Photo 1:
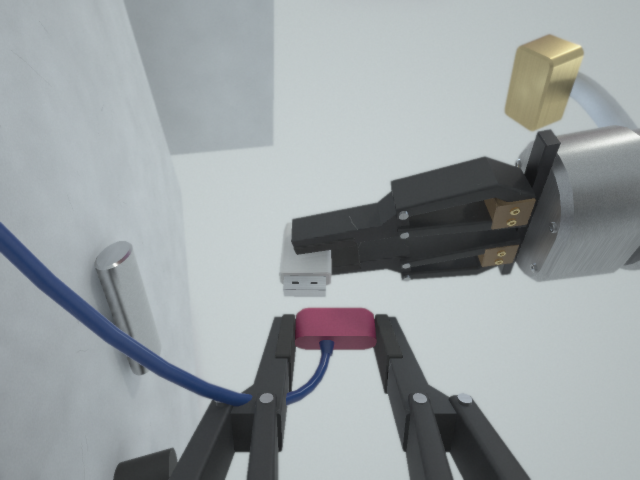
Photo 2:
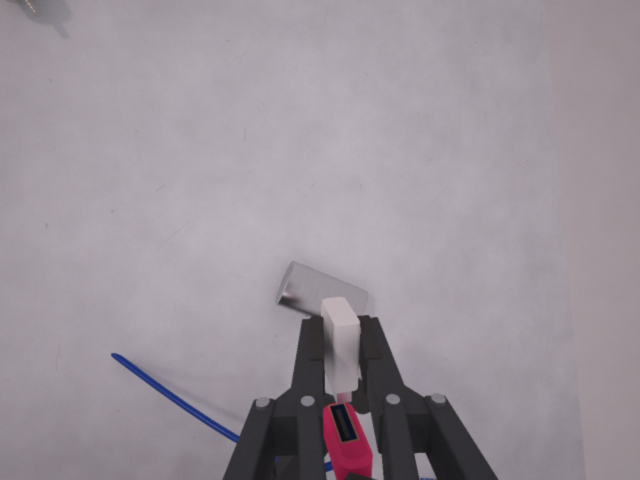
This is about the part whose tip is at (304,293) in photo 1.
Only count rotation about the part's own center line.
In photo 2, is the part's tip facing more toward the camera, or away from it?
Away
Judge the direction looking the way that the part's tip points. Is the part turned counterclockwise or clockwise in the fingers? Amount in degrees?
Counterclockwise, 13.1°
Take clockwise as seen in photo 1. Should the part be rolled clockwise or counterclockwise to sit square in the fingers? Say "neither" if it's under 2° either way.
Counterclockwise
